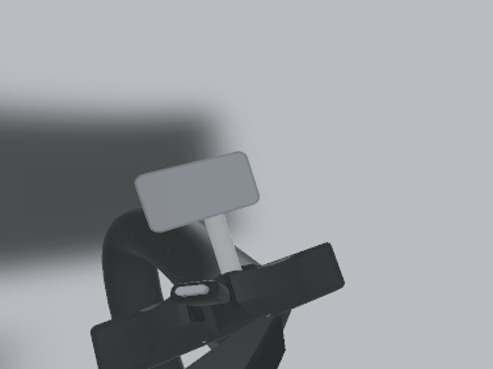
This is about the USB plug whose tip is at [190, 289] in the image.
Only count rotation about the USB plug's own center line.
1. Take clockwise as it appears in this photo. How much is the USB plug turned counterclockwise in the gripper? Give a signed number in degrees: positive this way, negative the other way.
-16
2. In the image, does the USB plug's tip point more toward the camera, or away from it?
toward
